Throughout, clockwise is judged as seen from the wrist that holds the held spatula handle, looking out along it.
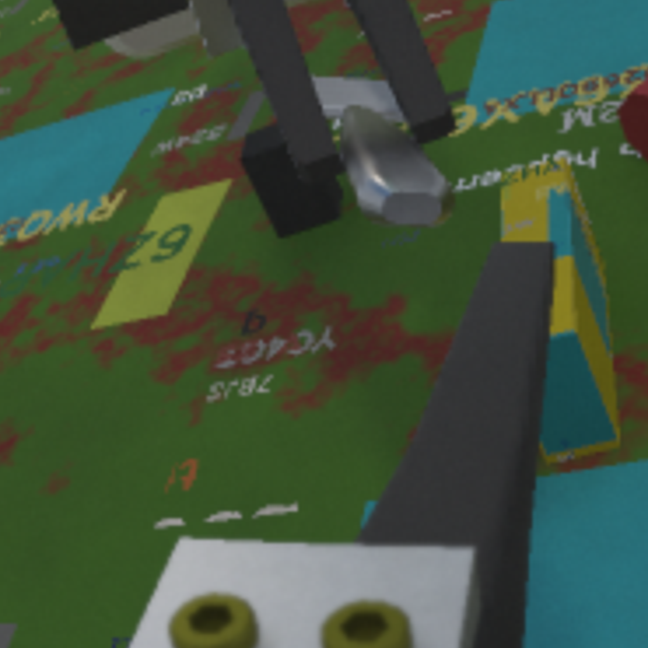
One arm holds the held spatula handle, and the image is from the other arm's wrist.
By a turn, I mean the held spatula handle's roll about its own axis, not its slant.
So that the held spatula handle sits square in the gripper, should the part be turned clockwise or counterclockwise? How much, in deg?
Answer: 23° clockwise
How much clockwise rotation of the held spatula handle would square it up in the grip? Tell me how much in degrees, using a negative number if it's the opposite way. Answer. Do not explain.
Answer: 23
